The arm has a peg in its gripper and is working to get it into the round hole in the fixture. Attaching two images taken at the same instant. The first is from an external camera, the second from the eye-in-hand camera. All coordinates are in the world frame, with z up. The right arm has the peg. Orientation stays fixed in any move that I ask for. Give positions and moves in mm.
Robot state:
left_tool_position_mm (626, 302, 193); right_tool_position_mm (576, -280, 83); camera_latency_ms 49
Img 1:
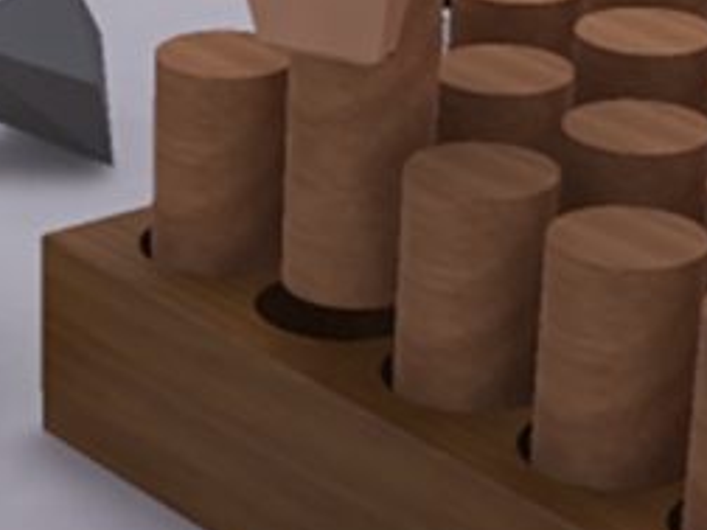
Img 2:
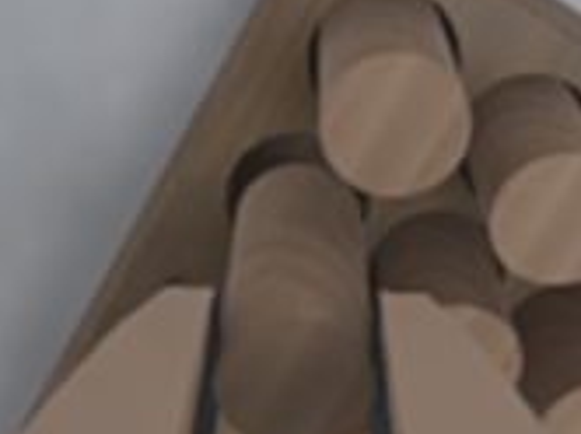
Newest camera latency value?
49 ms

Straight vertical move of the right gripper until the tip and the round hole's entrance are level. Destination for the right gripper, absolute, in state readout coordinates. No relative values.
(576, -280, 78)
